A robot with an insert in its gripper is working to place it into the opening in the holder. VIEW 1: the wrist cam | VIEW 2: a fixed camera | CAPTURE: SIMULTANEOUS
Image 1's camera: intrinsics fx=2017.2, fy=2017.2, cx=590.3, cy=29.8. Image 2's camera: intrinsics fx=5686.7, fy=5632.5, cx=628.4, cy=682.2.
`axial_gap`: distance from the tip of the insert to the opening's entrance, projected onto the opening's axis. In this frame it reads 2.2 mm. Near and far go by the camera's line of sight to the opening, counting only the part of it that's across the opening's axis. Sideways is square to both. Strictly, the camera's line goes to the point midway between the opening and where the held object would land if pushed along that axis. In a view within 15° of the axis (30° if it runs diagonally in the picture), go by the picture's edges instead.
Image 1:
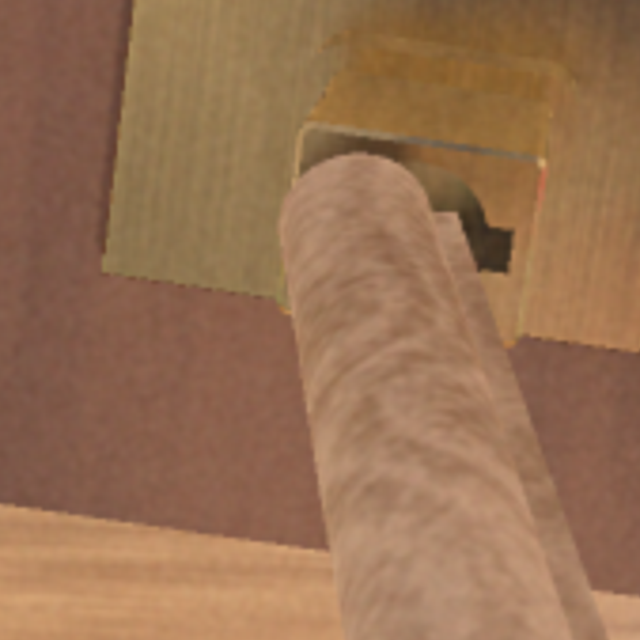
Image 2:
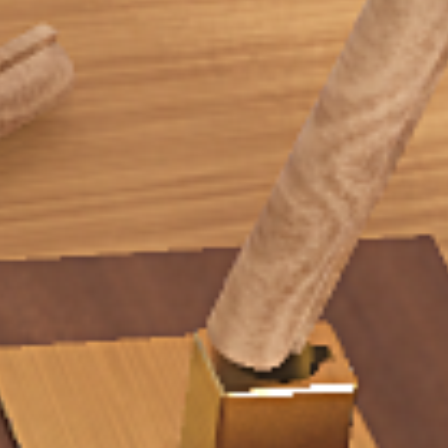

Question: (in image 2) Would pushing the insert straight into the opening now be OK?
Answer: No. Tilt the insert's back end 15 degrees left and 2 degrees to the far side, pivoting on its tip. Move the insert 0.004 m right. Then guide it straight in.
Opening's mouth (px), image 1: (410, 237)
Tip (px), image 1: (355, 223)
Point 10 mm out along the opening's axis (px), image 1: (396, 282)
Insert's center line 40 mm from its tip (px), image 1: (440, 575)
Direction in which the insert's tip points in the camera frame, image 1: [-0.21, -0.34, 0.92]
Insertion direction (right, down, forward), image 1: [0.00, -0.18, 0.98]
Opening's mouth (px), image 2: (276, 356)
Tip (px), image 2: (246, 339)
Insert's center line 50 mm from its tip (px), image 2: (408, 17)
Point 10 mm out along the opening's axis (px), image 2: (285, 287)
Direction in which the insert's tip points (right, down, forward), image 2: [-0.40, 0.69, 0.60]
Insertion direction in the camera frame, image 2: [-0.15, 0.78, 0.61]
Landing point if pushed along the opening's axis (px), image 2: (244, 354)
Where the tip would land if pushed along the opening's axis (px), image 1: (359, 215)
